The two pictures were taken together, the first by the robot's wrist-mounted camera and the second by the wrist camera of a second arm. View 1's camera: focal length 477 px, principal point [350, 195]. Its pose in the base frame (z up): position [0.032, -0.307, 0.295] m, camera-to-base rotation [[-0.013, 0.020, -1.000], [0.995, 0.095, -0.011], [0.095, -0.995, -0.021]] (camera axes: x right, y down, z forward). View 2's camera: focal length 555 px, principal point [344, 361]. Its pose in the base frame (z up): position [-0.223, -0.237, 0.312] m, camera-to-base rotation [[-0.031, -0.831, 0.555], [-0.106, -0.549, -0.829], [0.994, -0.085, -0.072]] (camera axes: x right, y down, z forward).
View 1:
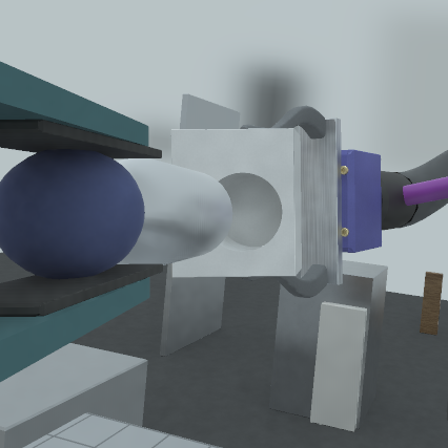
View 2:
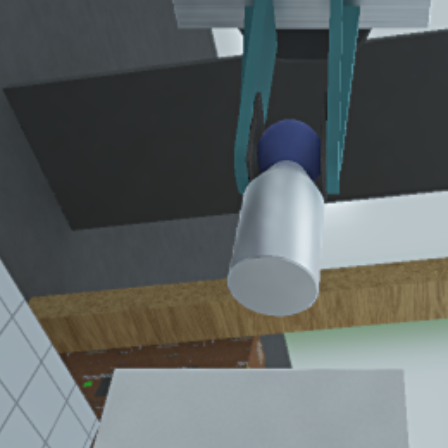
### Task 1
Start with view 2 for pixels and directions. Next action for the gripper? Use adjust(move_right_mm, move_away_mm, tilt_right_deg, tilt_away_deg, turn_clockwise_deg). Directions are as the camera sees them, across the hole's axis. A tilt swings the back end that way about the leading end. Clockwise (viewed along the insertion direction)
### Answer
adjust(-1.6, -5.4, -2, 0, 0)
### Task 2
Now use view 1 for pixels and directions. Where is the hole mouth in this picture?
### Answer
[242, 212]
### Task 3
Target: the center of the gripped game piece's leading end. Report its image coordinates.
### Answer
[190, 213]
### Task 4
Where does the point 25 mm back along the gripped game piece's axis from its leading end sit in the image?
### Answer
[156, 213]
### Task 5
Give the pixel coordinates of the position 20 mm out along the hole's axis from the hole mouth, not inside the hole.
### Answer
[229, 213]
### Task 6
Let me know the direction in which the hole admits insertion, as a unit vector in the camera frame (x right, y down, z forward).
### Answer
[0.01, 0.01, 1.00]
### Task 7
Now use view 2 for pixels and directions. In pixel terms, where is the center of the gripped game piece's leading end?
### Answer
[273, 288]
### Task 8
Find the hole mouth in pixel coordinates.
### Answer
[254, 416]
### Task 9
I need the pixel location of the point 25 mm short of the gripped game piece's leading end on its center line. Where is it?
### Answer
[281, 228]
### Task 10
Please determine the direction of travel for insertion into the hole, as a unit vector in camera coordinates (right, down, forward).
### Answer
[0.00, 0.83, -0.55]
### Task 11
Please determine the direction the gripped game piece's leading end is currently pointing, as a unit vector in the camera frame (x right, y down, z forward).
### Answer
[-0.03, 0.83, -0.55]
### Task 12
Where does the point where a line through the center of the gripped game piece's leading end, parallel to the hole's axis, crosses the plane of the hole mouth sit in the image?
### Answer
[260, 426]
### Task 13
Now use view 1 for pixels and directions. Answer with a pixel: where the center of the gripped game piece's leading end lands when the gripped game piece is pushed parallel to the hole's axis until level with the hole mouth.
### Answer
[228, 210]
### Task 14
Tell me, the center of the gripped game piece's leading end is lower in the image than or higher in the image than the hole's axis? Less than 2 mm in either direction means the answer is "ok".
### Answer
ok
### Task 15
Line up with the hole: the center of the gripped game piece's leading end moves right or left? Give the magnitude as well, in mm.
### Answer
right, 5.6 mm
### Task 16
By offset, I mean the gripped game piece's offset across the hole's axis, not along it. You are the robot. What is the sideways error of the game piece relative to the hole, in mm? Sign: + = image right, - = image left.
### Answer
-5.6 mm
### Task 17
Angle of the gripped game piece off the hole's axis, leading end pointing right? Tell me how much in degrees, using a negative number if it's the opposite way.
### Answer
0.0
